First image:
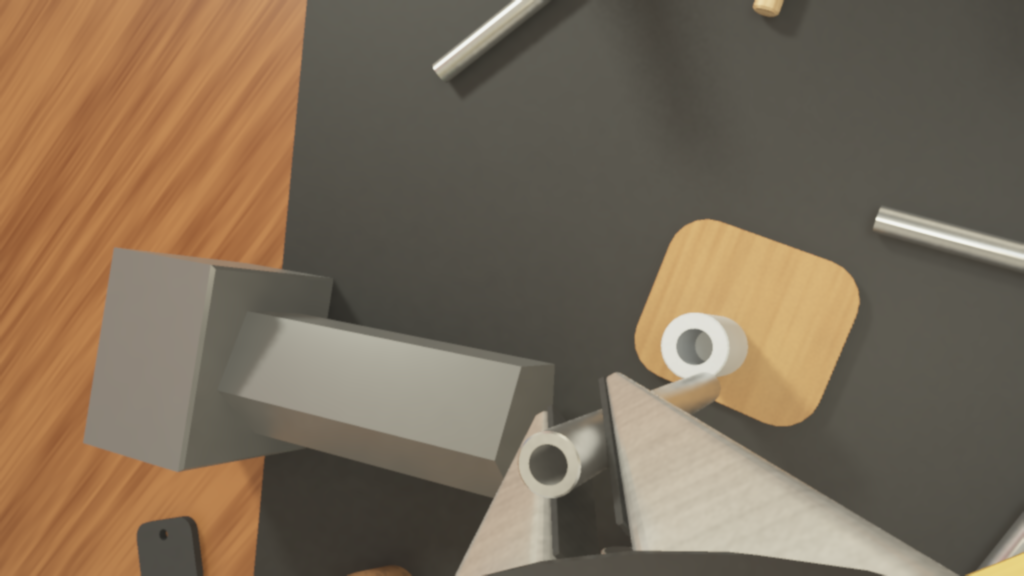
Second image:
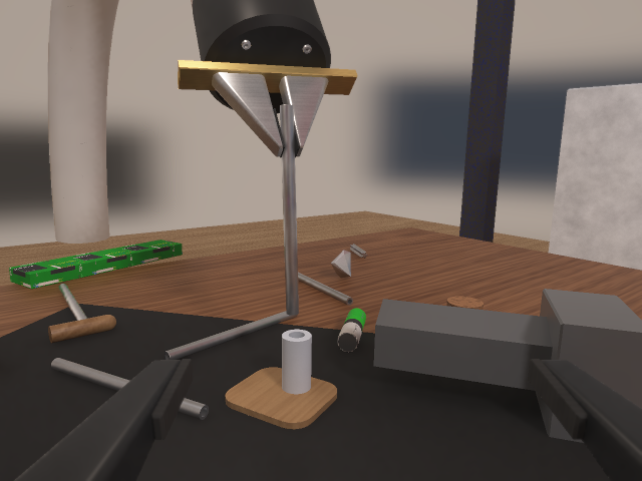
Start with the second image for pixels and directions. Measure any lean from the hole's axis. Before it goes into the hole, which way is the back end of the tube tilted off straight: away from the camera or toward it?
The back end is tilted 2° away from the camera.
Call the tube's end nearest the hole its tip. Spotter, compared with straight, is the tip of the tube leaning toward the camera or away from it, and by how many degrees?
Toward the camera, 2°
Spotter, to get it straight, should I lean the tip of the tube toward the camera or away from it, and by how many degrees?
Away from the camera, 2°
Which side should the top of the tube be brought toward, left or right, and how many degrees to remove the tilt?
Right, 2°
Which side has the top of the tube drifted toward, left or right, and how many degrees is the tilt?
Left, 2°
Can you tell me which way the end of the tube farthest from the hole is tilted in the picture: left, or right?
Left
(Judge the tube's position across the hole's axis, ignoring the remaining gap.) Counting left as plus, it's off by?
2.4 mm
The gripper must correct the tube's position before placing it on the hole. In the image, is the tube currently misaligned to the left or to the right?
To the left
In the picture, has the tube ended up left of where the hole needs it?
Yes
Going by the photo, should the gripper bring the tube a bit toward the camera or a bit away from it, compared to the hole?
A bit toward the camera, 9.9 mm.
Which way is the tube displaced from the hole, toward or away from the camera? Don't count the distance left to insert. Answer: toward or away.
away
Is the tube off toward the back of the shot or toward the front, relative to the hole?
Toward the back
